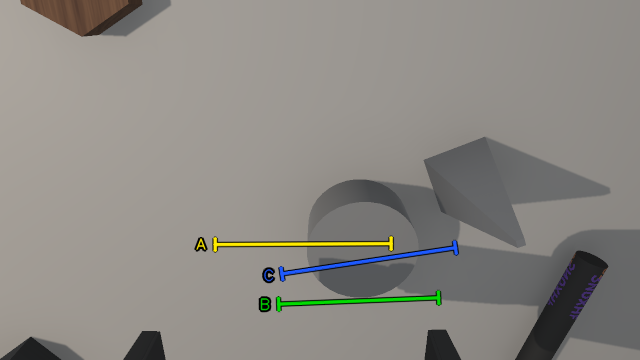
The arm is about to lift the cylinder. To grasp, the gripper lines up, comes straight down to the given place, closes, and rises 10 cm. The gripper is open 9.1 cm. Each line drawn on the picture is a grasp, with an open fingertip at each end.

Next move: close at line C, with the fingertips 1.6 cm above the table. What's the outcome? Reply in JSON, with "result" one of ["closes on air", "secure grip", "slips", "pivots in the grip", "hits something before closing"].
{"result": "secure grip"}
